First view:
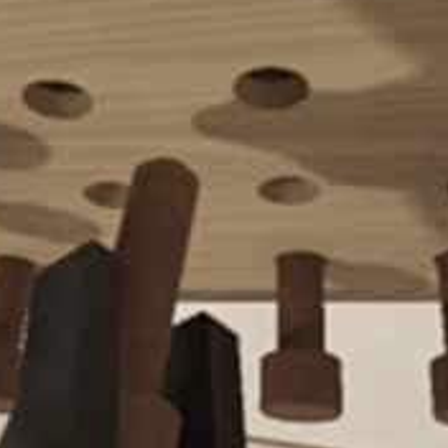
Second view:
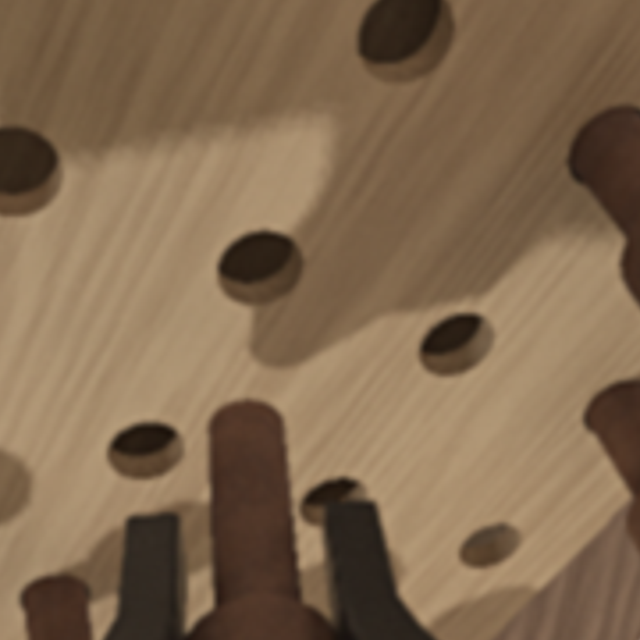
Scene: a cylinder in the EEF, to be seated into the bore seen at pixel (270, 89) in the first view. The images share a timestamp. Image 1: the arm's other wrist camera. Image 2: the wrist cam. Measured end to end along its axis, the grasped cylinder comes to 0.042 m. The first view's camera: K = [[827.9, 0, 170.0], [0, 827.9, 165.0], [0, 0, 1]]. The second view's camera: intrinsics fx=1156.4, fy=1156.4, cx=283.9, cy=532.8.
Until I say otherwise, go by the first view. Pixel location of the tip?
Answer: (168, 170)
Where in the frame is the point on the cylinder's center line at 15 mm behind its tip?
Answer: (146, 269)
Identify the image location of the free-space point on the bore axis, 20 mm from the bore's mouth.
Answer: (268, 227)
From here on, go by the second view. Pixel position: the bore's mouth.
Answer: (260, 269)
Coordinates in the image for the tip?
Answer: (245, 420)
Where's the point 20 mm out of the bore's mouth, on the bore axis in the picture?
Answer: (300, 379)
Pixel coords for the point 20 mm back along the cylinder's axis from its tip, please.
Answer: (254, 548)
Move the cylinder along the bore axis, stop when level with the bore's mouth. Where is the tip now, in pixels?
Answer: (229, 368)
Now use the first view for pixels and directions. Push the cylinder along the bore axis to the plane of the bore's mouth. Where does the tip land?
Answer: (173, 109)
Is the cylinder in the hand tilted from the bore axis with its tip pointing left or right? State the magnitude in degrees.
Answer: 6° right
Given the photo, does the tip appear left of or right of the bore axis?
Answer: left
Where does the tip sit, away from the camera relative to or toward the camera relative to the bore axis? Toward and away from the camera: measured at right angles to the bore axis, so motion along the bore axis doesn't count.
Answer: away
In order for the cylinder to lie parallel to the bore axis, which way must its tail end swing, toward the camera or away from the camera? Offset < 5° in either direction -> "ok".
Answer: away
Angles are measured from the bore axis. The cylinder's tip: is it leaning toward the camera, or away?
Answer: away
